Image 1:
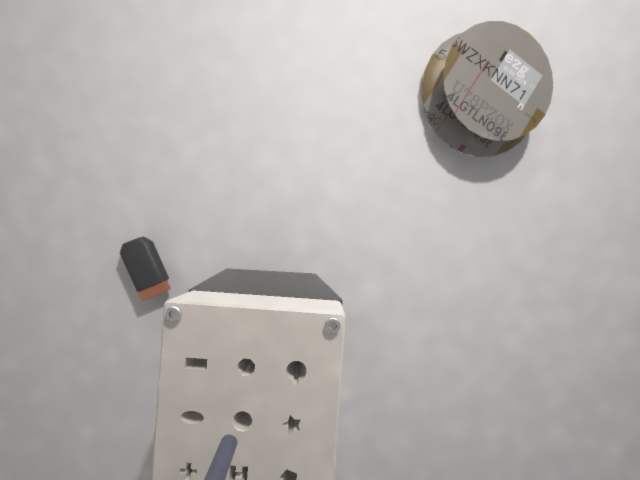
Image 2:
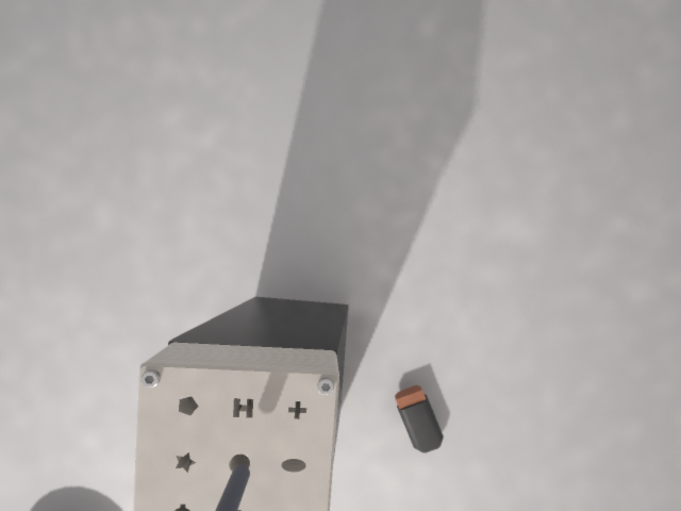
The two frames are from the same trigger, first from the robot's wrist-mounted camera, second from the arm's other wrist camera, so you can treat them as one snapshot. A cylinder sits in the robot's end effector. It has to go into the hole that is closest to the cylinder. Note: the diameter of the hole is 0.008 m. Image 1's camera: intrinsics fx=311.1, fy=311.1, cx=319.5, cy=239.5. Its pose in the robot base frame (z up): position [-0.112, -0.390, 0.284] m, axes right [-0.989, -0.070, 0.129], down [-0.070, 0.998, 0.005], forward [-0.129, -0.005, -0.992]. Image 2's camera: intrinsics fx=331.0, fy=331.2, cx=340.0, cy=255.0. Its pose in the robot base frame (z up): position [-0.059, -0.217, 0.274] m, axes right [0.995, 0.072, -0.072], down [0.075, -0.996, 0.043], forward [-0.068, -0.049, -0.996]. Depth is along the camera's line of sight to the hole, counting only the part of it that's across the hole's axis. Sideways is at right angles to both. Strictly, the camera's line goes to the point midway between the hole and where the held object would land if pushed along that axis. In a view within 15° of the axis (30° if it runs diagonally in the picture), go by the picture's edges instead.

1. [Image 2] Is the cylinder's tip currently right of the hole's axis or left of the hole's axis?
Right
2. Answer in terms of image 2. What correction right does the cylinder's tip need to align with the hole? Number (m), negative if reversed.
-0.0017
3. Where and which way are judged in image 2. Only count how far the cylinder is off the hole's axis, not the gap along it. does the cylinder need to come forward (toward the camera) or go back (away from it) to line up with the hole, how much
back, 3.7 mm
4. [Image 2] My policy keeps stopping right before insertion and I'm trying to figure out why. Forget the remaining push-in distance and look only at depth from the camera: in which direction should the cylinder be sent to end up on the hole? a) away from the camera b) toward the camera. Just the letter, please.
a
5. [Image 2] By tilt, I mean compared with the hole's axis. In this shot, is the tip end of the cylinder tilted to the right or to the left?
It's tilted to the right.
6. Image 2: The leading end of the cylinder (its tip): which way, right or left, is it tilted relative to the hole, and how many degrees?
Right, 2°
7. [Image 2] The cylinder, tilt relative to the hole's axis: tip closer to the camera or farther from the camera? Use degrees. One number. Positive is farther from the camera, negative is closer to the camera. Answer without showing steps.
1
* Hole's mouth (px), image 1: (242, 421)
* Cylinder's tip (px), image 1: (229, 442)
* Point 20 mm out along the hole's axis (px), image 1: (228, 452)
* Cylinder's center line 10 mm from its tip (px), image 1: (221, 461)
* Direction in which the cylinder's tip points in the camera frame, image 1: [-0.03, -0.02, 1.00]
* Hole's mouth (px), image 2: (239, 463)
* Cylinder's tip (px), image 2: (241, 473)
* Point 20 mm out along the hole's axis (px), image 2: (225, 503)
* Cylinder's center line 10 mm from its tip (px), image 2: (233, 493)
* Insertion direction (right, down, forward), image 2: [-0.06, -0.05, 1.00]
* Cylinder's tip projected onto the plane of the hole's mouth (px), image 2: (246, 456)
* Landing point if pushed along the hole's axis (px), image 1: (235, 428)
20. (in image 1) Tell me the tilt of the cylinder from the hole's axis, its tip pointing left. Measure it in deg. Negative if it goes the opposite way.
2
